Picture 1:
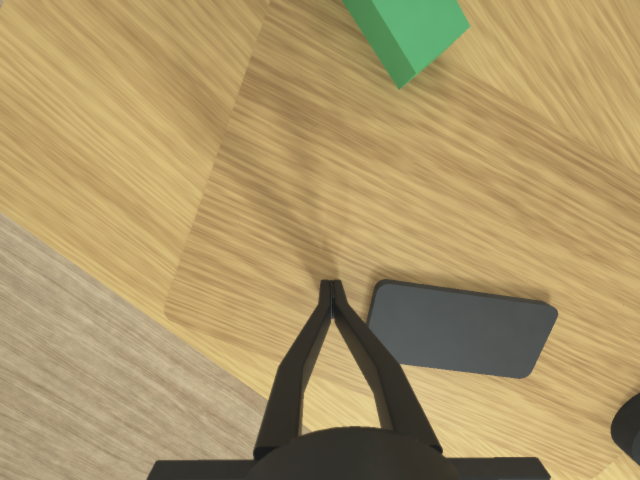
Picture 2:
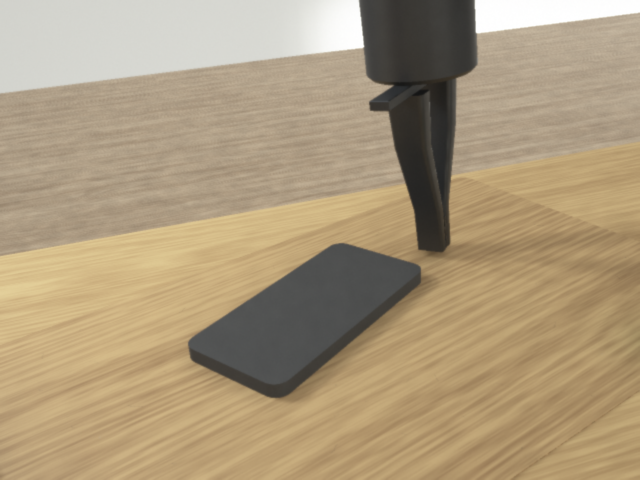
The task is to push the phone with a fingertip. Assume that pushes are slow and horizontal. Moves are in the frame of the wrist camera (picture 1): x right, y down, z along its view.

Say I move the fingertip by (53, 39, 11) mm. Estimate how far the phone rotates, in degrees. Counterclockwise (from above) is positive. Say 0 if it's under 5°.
11
